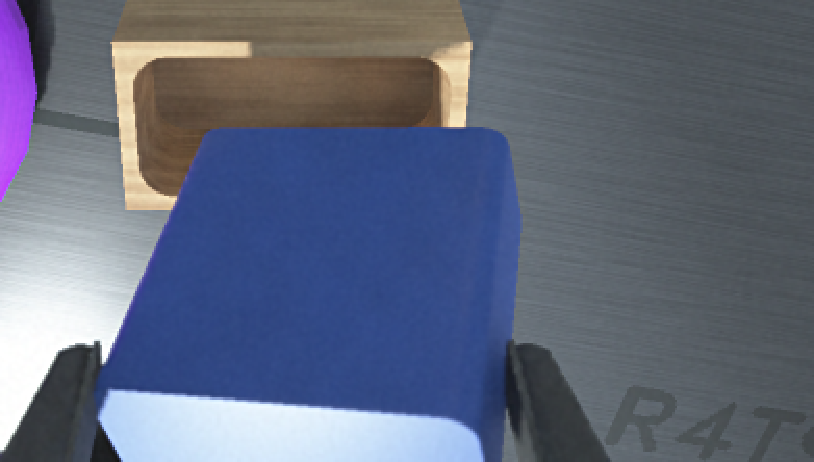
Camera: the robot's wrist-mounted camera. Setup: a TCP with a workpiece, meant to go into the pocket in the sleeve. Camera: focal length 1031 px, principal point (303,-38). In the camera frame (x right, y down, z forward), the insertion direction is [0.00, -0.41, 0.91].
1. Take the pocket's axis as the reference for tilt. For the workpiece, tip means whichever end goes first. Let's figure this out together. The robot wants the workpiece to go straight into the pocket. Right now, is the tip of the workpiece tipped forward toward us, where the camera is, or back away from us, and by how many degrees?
Forward toward us, 11.2 degrees.
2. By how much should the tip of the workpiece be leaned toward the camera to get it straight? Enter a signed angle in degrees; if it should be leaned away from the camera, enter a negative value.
-11.2°
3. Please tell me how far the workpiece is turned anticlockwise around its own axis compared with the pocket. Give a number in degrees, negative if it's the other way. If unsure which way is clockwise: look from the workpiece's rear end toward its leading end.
12.0
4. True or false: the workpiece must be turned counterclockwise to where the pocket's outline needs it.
False
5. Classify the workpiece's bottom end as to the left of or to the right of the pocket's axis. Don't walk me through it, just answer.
right
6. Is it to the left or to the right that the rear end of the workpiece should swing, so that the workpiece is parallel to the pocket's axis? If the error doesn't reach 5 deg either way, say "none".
right
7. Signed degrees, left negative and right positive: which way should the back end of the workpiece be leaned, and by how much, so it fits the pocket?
+13.7°
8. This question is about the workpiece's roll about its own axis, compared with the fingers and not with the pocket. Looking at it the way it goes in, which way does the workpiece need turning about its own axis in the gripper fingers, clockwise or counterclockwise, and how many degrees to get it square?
13.3° clockwise
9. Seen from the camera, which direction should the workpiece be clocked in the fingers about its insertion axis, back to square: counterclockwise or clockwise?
clockwise
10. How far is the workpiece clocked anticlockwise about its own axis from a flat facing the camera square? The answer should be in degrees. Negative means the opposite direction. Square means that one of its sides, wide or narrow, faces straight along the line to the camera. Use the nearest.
21.3
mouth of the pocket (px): (292,129)
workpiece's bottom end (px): (359,181)
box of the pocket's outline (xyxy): [130, 57, 453, 197]
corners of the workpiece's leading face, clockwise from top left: (197,128), (506,126), (524,236), (235,228)
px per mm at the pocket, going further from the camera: 5.4
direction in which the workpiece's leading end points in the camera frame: [0.23, -0.57, 0.79]
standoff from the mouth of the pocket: 15 mm
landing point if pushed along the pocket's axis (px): (354,123)
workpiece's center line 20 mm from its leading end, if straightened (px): (367,278)
